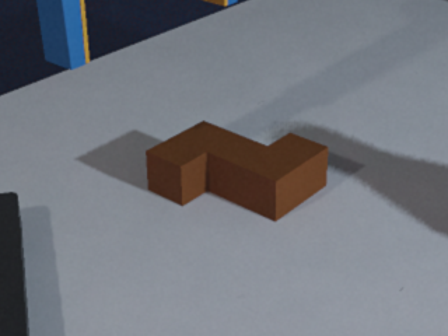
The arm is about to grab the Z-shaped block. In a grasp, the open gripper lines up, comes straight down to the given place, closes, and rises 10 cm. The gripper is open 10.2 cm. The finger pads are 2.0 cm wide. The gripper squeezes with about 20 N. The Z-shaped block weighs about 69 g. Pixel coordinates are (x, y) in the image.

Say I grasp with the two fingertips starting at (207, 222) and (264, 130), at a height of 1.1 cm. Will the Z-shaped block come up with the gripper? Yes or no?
Yes
